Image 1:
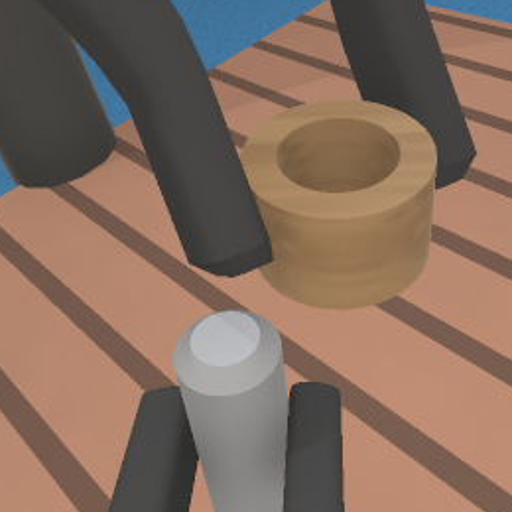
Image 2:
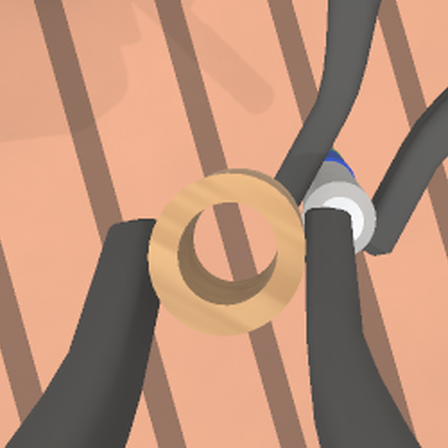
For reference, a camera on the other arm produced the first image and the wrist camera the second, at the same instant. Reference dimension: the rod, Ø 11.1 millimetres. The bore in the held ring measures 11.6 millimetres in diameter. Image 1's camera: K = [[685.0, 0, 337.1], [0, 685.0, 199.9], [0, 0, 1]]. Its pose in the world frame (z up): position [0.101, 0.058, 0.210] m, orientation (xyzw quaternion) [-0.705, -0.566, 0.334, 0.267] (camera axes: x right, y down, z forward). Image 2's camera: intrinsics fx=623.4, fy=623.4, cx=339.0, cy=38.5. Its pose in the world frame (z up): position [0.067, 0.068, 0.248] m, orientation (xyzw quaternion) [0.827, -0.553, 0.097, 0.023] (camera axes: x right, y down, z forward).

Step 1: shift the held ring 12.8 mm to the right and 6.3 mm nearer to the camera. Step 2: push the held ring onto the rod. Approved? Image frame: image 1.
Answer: Not yet. That move goes the wrong way. Shift the held ring 12.8 mm to the left and 6.3 mm nearer to the camera. Then guide it straight on.
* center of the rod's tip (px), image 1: (225, 337)
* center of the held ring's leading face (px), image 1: (341, 243)
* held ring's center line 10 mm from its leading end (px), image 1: (338, 169)
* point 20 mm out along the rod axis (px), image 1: (194, 179)
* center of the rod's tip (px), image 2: (339, 221)
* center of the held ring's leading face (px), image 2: (236, 236)
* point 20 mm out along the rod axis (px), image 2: (348, 250)
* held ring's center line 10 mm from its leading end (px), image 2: (229, 250)
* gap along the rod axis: 5.2 mm
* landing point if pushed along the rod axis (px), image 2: (240, 229)
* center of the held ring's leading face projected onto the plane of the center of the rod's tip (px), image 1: (342, 279)
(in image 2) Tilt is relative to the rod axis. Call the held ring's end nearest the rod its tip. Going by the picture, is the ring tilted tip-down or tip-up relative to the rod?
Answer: tip-down
